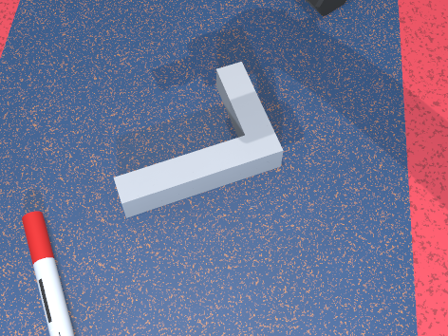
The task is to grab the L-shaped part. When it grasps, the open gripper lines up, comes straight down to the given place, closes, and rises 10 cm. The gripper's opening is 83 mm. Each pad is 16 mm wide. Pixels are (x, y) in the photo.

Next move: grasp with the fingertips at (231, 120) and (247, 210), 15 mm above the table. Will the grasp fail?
Yes.
